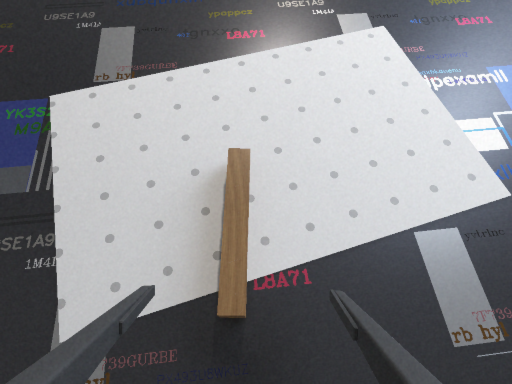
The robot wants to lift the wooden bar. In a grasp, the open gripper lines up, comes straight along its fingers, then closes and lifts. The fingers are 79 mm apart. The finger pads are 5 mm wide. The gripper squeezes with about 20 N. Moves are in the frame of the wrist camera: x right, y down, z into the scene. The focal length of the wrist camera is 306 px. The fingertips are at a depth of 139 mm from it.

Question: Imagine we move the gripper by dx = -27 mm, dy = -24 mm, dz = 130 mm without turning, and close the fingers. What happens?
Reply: It's held firmly, and lifts cleanly.

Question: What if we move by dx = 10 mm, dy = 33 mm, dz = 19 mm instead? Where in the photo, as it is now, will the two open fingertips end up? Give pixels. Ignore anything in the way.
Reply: (186, 342) and (339, 346)
